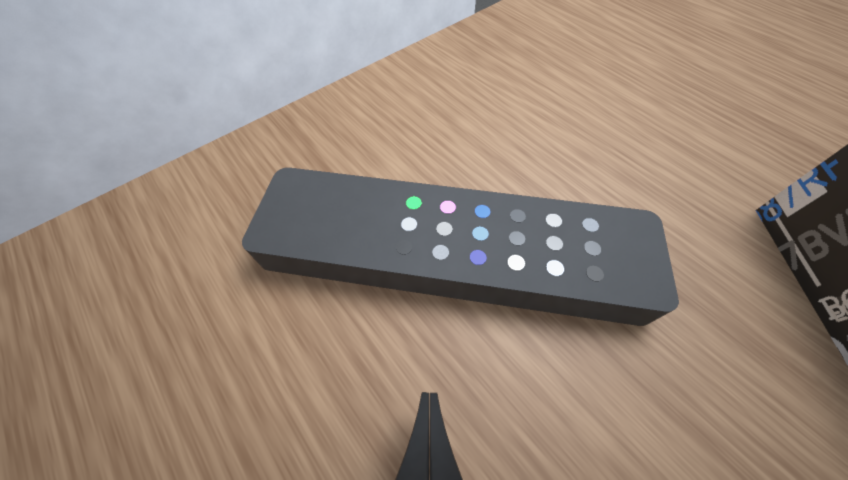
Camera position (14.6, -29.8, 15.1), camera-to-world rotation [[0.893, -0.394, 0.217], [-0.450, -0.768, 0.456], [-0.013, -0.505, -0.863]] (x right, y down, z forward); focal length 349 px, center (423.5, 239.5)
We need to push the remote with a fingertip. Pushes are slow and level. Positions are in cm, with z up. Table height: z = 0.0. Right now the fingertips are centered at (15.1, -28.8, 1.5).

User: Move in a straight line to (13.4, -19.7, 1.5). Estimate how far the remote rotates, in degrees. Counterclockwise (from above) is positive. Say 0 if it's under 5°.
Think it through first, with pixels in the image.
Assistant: The push goes from (429, 408) to (306, 231).
In the image, it goes mostly up.
The center of mass is at (452, 241). Projected to the push's height, it's at (452, 234).
The push's line passes left of the center of mass.
Pushing up, left of the center of mass, turns it clockwise.
Answer: -10
